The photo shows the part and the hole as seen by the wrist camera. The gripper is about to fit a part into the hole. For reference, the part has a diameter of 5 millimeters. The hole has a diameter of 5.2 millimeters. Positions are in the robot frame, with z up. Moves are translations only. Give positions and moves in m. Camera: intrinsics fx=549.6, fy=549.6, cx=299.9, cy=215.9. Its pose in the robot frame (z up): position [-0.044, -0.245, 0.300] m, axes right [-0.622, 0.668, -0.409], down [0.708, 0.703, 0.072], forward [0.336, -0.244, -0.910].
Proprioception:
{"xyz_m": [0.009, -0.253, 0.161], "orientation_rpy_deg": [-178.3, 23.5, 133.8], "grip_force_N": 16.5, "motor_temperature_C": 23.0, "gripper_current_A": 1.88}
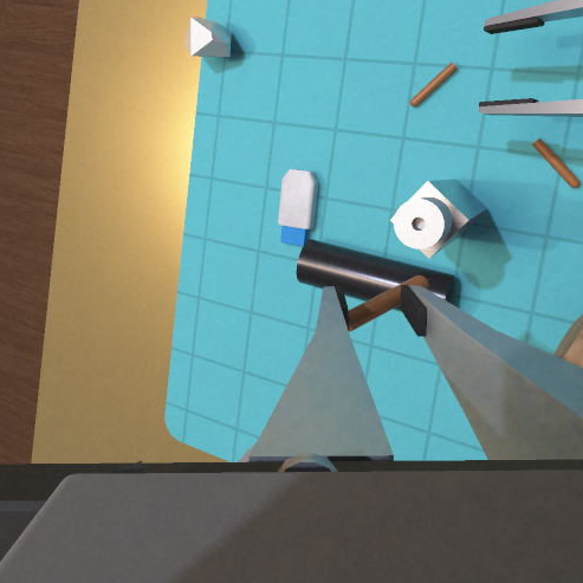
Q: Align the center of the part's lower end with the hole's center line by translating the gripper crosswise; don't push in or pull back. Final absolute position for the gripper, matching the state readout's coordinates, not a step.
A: [0.010, -0.270, 0.161]
